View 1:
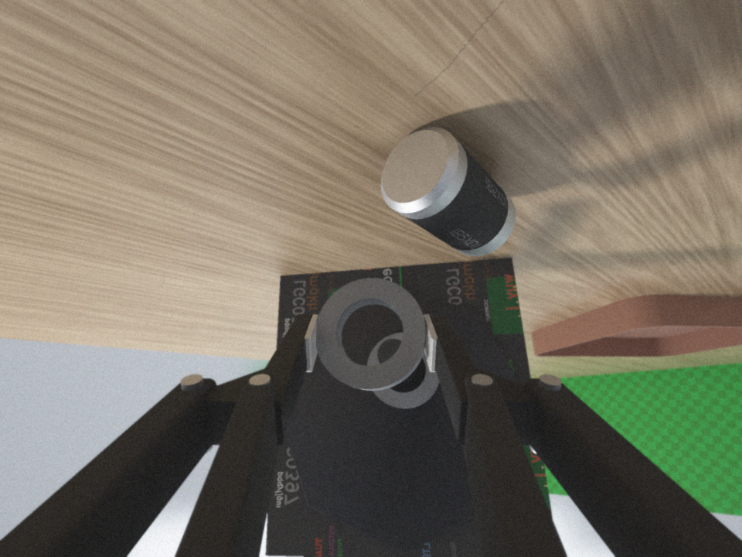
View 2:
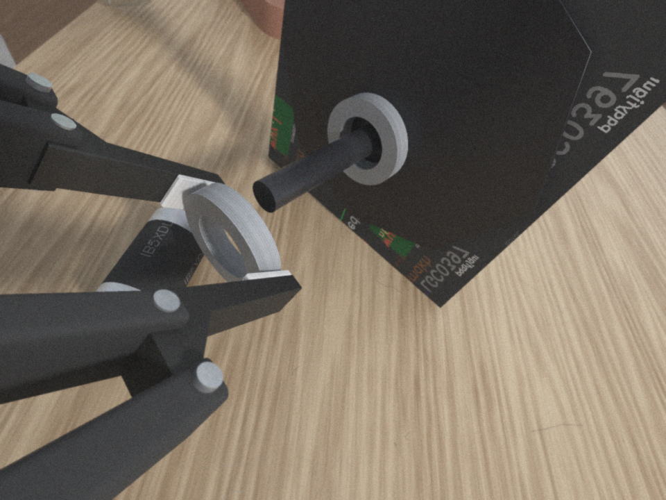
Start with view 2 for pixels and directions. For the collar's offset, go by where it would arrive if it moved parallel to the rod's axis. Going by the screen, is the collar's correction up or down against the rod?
The correction is up on the screen.

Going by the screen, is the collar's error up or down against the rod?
The error is down on the screen.

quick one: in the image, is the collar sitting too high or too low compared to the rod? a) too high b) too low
b

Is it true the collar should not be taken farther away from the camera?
Yes

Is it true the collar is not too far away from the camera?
No

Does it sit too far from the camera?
Yes.
